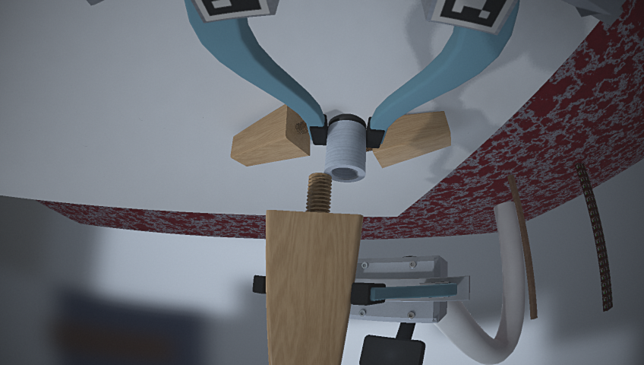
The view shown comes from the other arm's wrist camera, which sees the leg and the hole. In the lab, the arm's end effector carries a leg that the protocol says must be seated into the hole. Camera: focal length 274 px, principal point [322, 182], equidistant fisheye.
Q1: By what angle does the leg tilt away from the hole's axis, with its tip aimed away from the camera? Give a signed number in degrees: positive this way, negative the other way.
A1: -2
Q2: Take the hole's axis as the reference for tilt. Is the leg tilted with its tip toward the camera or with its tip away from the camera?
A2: It's tilted 2° with its tip toward the camera.
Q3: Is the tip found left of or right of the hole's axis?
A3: Left
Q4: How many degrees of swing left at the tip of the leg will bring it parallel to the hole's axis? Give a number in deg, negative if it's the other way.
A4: -1
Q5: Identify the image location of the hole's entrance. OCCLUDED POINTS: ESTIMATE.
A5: [344, 174]
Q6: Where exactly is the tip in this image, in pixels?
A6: [320, 176]
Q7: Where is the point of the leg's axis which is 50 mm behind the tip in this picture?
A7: [311, 301]
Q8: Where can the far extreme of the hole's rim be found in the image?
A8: [343, 179]
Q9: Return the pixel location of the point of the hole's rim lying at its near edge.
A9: [345, 168]
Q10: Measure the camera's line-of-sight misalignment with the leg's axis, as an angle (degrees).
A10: 68°
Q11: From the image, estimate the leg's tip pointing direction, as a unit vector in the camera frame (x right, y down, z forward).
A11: [0.07, -0.93, 0.36]
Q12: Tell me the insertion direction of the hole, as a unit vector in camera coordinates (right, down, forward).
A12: [0.09, -0.92, 0.39]
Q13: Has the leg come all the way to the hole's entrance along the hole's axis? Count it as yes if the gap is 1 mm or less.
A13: Yes
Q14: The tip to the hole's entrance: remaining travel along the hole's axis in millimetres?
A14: 0.5 mm
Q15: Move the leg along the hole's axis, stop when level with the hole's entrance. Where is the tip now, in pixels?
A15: [320, 175]
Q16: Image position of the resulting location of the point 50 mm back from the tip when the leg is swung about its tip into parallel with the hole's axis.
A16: [308, 301]
